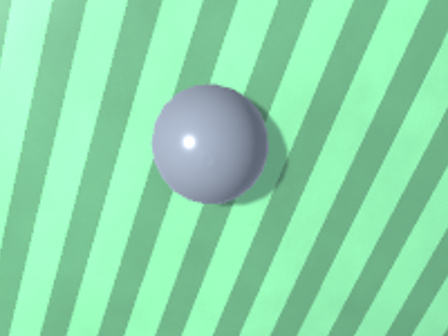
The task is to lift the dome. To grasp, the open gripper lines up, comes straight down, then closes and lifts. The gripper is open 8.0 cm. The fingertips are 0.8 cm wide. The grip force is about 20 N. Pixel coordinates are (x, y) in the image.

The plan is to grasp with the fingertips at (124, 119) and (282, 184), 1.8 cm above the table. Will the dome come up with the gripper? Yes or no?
No
